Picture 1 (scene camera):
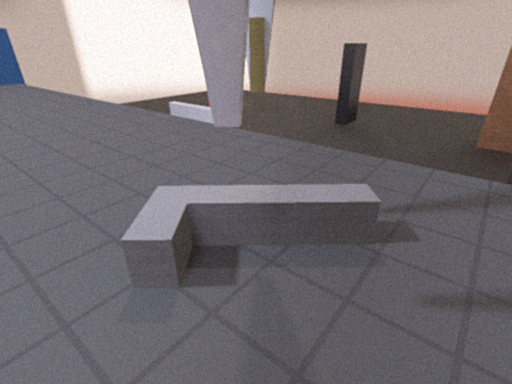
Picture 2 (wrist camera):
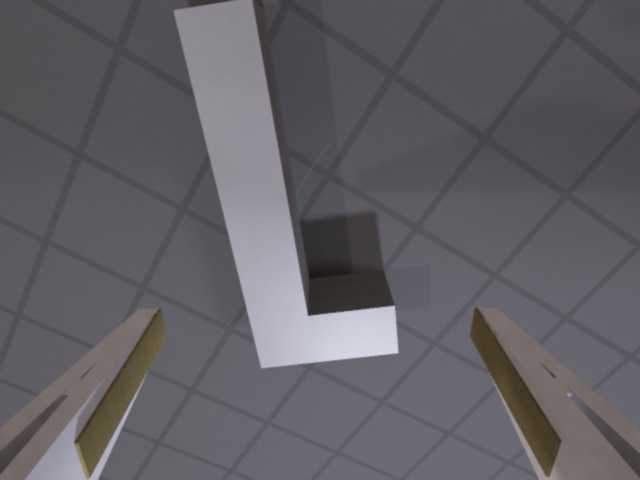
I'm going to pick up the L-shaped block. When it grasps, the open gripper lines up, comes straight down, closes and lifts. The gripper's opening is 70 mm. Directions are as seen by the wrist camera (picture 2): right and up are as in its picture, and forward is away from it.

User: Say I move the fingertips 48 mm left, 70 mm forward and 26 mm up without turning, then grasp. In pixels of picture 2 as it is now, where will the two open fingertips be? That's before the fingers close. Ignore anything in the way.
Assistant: [108, 222] and [285, 222]

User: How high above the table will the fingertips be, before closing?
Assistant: 8 mm

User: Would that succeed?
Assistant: No

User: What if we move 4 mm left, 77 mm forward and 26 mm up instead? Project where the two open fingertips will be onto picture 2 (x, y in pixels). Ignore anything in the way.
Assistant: [224, 221] and [394, 221]

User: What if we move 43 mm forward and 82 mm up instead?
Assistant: [213, 48] and [424, 48]

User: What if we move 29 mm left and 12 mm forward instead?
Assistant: [68, 313] and [343, 313]

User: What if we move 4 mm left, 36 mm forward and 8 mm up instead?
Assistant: [195, 275] and [418, 275]
